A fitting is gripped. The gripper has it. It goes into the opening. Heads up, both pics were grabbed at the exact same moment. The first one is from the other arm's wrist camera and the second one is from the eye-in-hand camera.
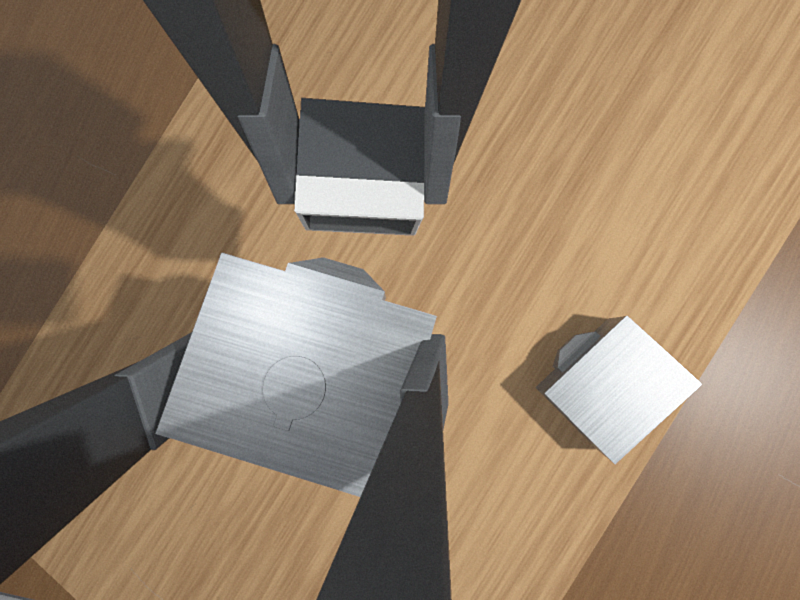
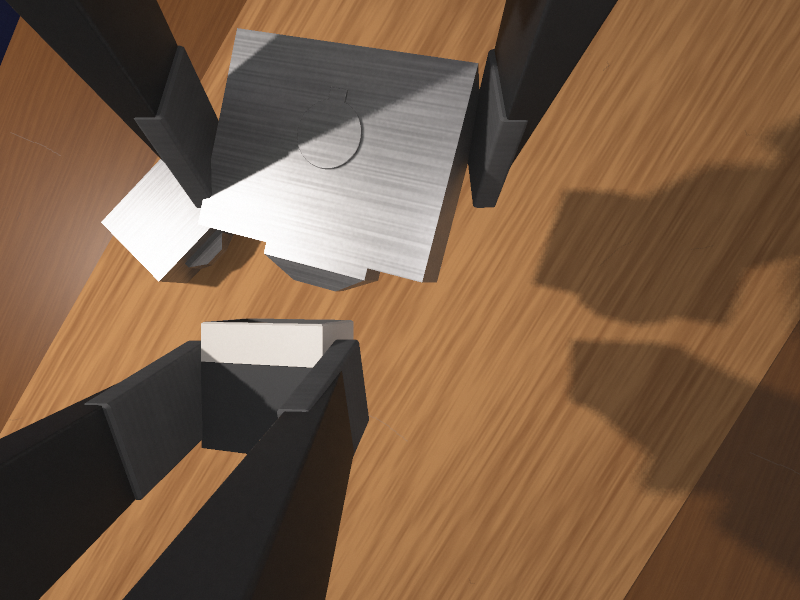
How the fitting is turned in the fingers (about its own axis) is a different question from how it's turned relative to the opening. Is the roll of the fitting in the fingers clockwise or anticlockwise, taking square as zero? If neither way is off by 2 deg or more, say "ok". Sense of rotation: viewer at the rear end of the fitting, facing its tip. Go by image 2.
clockwise

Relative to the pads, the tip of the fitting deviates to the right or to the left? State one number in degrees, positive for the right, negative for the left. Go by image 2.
-14

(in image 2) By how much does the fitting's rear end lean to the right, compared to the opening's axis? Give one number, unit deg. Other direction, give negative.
13

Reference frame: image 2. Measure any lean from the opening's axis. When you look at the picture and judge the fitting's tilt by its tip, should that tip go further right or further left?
The tip should go further right.

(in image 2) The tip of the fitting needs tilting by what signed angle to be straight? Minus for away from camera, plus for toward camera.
+8°

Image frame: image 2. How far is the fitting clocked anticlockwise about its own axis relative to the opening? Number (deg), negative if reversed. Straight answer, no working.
5

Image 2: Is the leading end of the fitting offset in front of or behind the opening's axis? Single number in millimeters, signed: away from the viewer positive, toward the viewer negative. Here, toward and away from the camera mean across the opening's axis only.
7.5

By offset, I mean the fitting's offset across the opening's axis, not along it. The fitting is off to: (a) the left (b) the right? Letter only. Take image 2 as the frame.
b

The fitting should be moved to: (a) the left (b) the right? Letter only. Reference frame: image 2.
a
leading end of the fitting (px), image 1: (344, 265)
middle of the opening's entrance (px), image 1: (360, 225)
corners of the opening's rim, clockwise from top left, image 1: (302, 214), (416, 220), (410, 234), (309, 229)
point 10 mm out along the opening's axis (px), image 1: (358, 263)
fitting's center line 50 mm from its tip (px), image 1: (287, 442)
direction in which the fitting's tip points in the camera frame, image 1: [0.28, -0.95, 0.13]
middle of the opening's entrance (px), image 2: (279, 320)
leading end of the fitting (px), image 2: (318, 285)
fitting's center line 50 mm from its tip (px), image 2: (364, 88)
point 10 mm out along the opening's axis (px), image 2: (279, 278)
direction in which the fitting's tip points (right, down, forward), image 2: [-0.24, 0.97, 0.09]
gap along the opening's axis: 8.5 mm
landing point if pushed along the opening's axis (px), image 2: (318, 318)
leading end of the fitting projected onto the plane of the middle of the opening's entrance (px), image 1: (345, 235)
